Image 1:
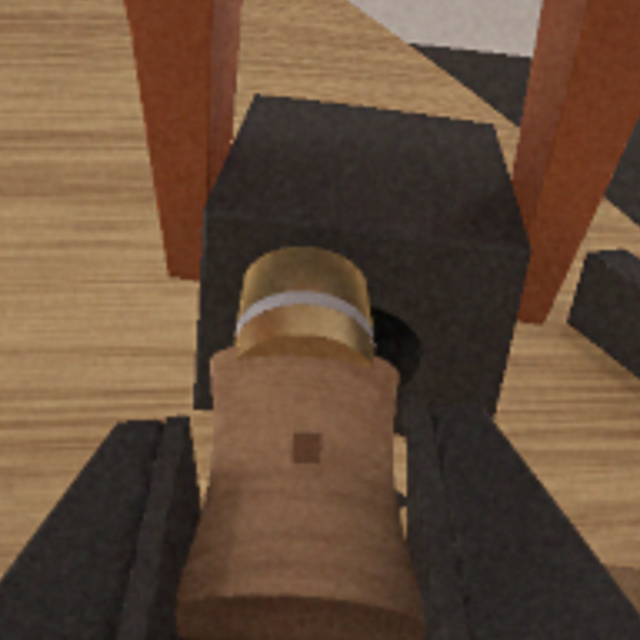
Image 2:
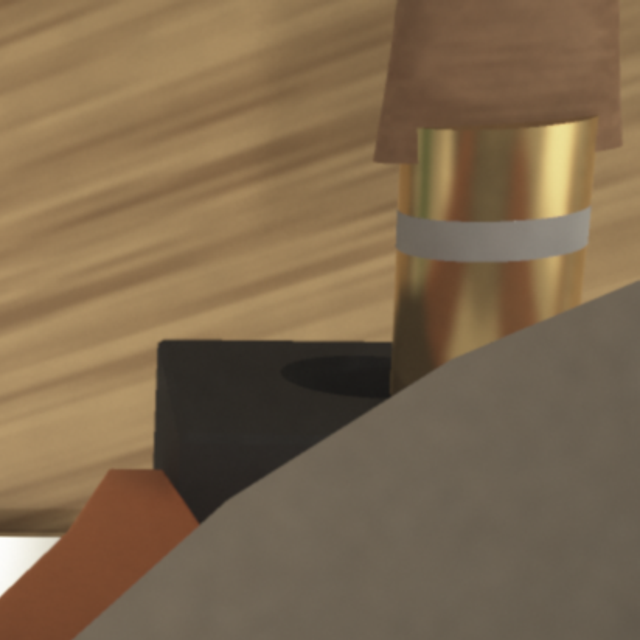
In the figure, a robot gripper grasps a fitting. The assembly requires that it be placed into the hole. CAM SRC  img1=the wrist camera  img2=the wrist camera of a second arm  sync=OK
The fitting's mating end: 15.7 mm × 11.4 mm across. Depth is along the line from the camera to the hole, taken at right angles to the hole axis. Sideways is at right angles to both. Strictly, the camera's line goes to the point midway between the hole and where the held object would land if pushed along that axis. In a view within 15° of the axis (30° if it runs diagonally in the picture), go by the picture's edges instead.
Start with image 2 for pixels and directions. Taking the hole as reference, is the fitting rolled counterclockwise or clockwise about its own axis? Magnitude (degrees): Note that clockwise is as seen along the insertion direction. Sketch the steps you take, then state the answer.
Across its tip, its midline runs from (396, 404) to (562, 395)
Matched to the hole, that would run from (396, 403) to (563, 396)
So it's rolled about 1° counterclockwise
Final answer: counterclockwise, 1 degree

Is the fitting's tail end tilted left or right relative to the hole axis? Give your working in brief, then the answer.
Tip at (479, 400)
30 mm back along its center line: (502, 63)
If it were straight, that would be at (522, 61)
The difference has a component of 20.2 px left
At about 13.07 px/mm, that's 20.2 / 13.07 = 1.5 mm
Its tail end leans asin(1.5 / 30) = 3° that way, so its tip points right
Final answer: left

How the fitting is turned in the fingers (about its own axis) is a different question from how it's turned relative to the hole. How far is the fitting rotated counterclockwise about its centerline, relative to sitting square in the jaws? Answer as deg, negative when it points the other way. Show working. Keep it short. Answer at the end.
Across its tip, its midline runs from (396, 404) to (562, 395)
Square in the fingers, that would run from (400, 408) to (556, 391)
So it's rolled about 8° clockwise
Final answer: -8

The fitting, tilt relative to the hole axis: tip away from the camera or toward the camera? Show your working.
If it were straight, the fitting would be seen about 72° from end-on
It's seen about 68° from end-on
Its tail end leans 72 - 68 = 4° toward the camera, so its tip points away from the camera
Final answer: away

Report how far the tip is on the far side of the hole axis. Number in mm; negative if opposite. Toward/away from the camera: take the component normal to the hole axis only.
-6.3

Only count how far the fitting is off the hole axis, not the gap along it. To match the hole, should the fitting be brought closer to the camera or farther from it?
Farther

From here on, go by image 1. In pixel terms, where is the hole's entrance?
(354, 351)

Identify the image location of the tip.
(305, 286)

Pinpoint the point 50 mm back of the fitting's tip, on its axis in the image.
(302, 520)

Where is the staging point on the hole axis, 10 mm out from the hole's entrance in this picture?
(352, 390)

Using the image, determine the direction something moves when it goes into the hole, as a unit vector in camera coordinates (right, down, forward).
[0.11, -0.56, 0.82]

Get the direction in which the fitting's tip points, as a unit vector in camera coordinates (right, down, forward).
[0.04, -0.53, 0.85]

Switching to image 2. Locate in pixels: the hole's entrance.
(373, 376)

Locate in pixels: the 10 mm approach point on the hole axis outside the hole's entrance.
(382, 277)

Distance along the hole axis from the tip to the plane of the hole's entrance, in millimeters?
0.7 mm

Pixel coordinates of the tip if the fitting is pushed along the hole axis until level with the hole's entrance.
(478, 407)

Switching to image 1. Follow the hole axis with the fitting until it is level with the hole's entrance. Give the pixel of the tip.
(305, 283)

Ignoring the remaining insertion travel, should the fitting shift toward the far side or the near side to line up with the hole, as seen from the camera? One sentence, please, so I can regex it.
It should shift toward the far side.

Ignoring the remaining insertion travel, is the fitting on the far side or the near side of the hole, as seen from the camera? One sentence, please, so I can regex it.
It is on the near side.
